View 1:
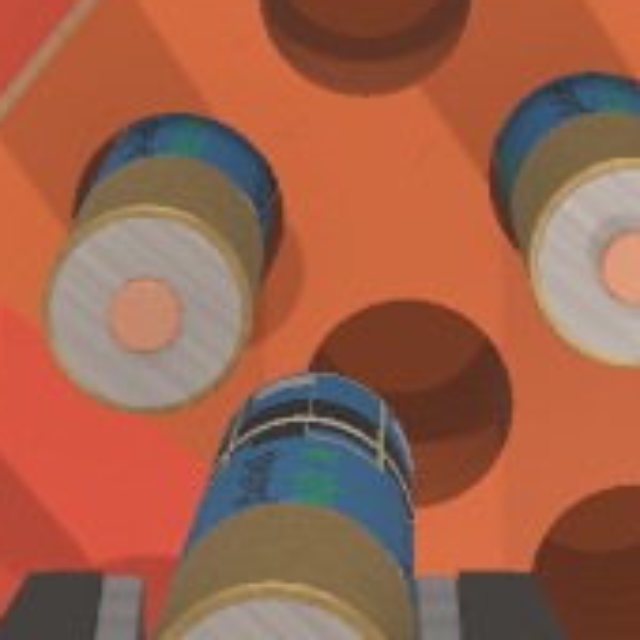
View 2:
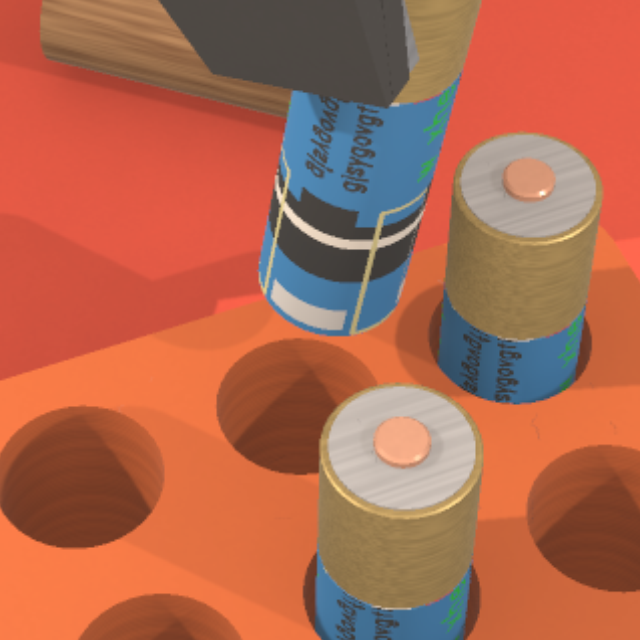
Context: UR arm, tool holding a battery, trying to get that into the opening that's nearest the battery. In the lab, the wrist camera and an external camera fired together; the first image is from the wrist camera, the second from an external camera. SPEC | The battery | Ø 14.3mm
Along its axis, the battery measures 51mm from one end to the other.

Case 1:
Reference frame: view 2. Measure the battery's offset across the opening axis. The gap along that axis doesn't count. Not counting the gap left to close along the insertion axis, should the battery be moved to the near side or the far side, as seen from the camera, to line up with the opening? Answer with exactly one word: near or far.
near
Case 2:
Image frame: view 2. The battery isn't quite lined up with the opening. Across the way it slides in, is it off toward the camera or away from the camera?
away
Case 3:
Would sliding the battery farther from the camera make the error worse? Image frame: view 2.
Yes
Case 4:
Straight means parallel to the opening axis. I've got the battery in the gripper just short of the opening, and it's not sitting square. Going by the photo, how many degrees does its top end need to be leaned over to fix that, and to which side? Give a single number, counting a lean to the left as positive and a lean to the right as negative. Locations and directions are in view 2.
7°
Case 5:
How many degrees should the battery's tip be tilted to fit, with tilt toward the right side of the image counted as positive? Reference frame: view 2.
7°
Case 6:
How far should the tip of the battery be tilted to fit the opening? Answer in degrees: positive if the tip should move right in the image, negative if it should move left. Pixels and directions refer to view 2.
+7°
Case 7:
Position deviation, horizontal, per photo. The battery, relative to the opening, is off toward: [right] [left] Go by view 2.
Right
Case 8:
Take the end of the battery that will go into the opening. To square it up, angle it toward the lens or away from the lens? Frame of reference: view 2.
Toward the lens
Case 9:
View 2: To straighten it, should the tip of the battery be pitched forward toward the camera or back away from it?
The tip should be pitched forward toward the camera.
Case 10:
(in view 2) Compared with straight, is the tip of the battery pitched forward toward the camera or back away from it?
The tip is pitched back away from the camera.
